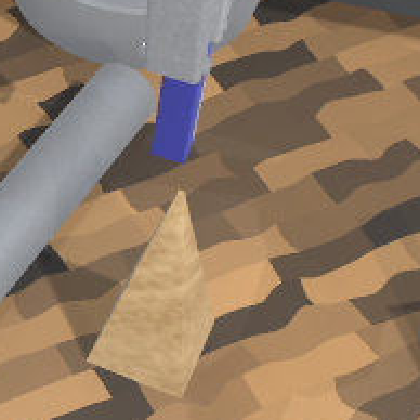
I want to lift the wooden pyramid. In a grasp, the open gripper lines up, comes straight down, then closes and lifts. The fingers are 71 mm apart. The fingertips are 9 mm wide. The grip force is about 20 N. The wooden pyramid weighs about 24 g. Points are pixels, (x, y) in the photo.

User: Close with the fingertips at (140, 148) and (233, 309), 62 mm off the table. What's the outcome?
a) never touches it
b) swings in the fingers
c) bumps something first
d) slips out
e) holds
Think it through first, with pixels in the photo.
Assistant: Way in: clear.
The fingers overlap it by 21 mm from their tips.
They meet a corner or a slope.
That's too steep for friction to hold.
Answer: d
